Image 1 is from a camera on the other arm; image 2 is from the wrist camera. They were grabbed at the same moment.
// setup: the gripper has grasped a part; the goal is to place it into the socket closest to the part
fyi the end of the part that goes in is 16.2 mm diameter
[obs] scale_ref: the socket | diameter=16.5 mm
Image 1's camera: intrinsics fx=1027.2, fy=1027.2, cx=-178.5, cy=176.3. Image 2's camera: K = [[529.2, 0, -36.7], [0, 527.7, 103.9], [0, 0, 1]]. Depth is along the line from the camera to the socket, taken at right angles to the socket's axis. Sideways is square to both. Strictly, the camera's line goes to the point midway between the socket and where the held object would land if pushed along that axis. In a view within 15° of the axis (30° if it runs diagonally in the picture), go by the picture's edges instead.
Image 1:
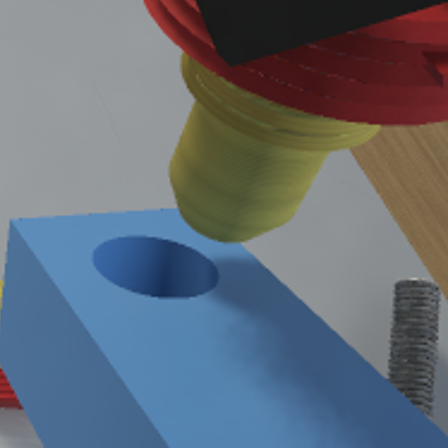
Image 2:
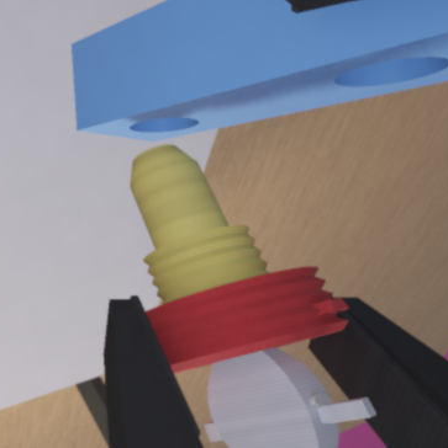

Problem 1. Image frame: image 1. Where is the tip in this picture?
(219, 212)
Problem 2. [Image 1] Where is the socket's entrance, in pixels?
(154, 265)
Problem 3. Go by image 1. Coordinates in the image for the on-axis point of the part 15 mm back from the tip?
(259, 128)
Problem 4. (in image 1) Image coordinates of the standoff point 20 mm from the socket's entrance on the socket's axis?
(179, 128)
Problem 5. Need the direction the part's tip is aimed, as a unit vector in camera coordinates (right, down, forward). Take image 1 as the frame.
[-0.04, 0.70, 0.72]
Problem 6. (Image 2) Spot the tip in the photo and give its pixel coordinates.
(154, 155)
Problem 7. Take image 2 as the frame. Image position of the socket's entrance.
(163, 125)
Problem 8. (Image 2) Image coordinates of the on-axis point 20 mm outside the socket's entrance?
(172, 205)
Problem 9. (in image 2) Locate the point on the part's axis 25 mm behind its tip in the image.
(200, 258)
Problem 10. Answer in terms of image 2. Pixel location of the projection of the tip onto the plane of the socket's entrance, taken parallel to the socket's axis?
(150, 121)
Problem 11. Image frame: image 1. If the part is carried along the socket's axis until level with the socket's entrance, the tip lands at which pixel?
(208, 268)
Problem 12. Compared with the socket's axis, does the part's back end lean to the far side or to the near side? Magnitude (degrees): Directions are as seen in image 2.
11° to the near side
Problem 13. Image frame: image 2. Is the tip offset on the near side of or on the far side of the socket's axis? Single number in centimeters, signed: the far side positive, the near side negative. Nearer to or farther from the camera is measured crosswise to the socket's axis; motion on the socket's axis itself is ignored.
-0.6
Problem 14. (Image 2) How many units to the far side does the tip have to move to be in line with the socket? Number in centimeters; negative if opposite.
0.6
